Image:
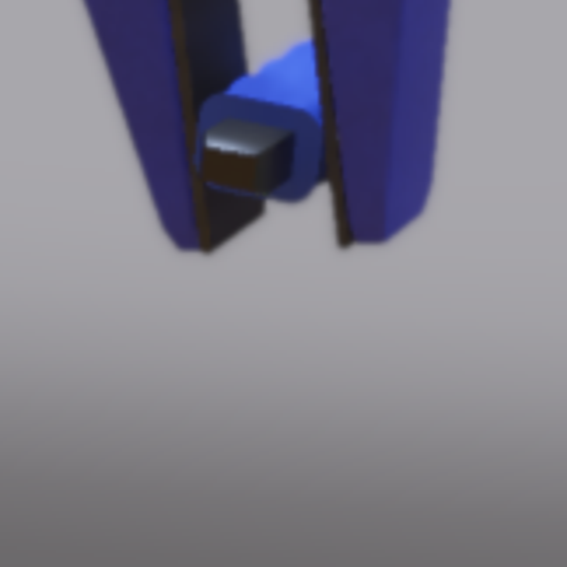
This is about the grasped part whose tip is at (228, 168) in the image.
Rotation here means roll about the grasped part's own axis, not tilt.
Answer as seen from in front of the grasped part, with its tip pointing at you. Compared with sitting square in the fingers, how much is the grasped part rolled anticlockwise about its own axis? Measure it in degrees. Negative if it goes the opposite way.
-14

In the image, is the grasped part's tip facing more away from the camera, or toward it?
Toward

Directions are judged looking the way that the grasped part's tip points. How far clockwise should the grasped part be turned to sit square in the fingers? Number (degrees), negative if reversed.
+14
